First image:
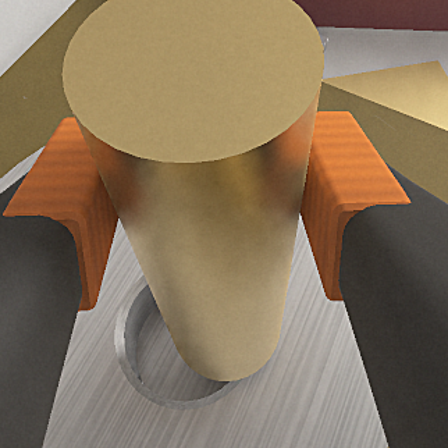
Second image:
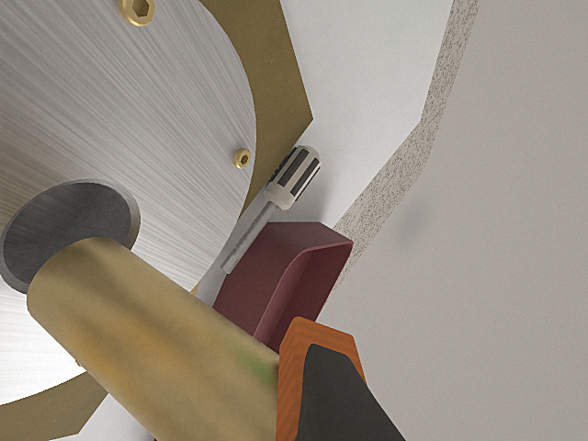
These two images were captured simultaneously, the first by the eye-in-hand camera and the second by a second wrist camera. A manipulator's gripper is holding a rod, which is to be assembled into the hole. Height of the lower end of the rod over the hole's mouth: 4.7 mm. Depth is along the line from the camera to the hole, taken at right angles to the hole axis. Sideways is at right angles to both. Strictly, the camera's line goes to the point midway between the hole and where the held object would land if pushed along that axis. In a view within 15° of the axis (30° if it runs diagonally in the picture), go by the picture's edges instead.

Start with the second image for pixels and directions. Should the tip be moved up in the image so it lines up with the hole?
yes

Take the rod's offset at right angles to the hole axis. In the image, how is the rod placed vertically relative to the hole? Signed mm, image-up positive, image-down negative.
-5.6 mm

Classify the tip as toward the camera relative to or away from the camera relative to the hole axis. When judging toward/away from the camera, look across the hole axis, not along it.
away

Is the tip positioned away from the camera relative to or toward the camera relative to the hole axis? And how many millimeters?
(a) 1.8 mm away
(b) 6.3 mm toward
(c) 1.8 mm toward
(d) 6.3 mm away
d

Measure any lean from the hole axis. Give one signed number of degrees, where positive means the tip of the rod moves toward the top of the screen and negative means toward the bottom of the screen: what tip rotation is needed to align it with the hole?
4.0

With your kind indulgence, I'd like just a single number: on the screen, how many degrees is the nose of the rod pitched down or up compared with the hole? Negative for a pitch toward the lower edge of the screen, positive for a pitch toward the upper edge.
-4.0°
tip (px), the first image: (226, 320)
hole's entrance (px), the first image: (186, 327)
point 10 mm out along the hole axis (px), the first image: (184, 315)
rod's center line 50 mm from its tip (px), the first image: (212, 208)
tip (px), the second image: (83, 281)
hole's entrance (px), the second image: (79, 239)
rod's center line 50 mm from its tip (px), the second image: (251, 419)
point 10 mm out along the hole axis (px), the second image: (103, 262)
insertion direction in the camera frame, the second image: [-0.78, -0.46, 0.41]
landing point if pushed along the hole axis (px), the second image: (72, 270)
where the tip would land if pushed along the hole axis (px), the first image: (225, 325)
